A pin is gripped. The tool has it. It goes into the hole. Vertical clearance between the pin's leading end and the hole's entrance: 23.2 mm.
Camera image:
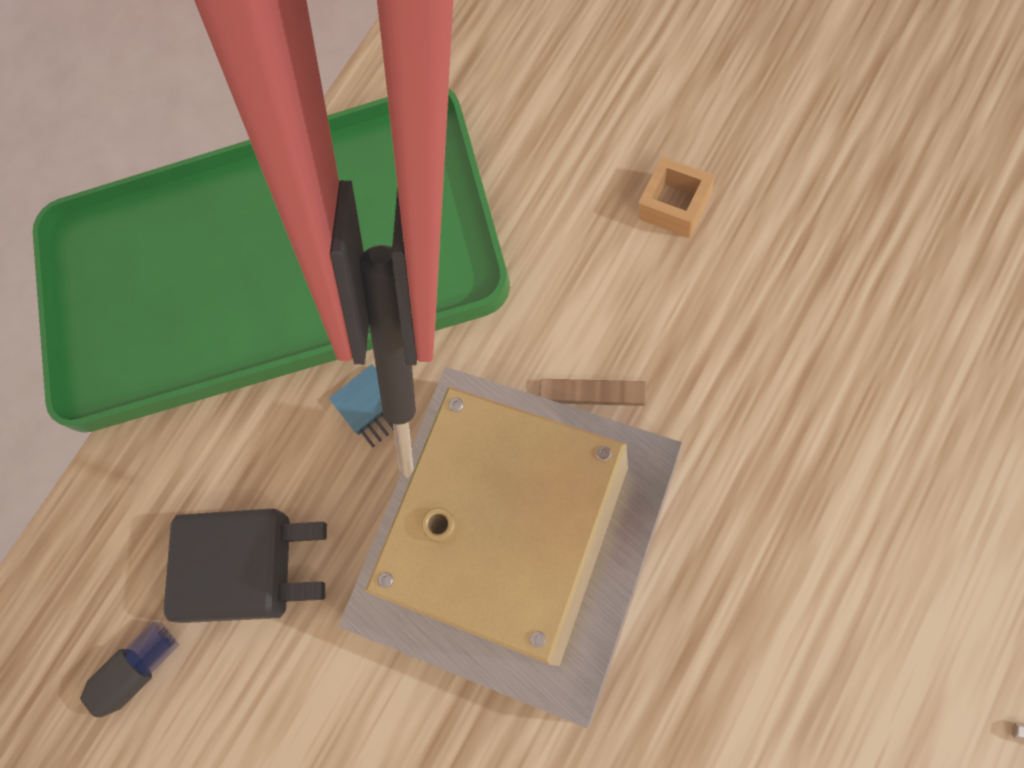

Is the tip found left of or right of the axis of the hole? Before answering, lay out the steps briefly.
Tip at [407, 477], hole at [437, 523]
Gap along the axis ≈ 23.2 mm
Pushed straight in, it lands at [425, 493]
Its miss has a component of 12.4 px left
Scale that way ≈ 3.16 px/mm
Offset = 12.4 / 3.16 = 3.9 mm
=> Left
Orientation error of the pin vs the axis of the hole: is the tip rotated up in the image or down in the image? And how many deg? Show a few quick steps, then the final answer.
Tip at [407, 477]
50 mm back along its center line: [396, 388]
If it were straight, that would be at [354, 431]
The difference has a component of 44.0 px up in the image
At about 4.05 px/mm, that's 44.0 / 4.05 = 10.9 mm
Its tail end leans asin(10.9 / 50) = 13° that way, so its tip points down in the image
=> 13 deg down
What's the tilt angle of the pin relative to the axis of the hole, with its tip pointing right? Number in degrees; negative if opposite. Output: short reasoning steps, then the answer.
Tip at [407, 477]
50 mm back along its center line: [396, 388]
If it were straight, that would be at [354, 431]
The difference has a component of 38.0 px right
At about 4.1 px/mm, that's 38.0 / 4.1 = 9.3 mm
Its tail end leans asin(9.3 / 50) = 11° that way, so its tip points left
=> -11
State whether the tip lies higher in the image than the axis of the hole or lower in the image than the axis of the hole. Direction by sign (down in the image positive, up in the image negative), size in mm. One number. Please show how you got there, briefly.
Tip at [407, 477], hole at [437, 523]
Gap along the axis ≈ 23.2 mm
Pushed straight in, it lands at [425, 493]
Its miss has a component of 30.7 px up in the image
Scale that way ≈ 3.21 px/mm
Offset = 30.7 / 3.21 = 9.6 mm
=> -9.6
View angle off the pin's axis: 25 deg
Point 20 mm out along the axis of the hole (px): [422, 512]
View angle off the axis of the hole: 16 deg
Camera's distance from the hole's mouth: 27.8 cm
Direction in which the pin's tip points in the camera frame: [-0.05, 0.51, 0.86]
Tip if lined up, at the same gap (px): [419, 510]
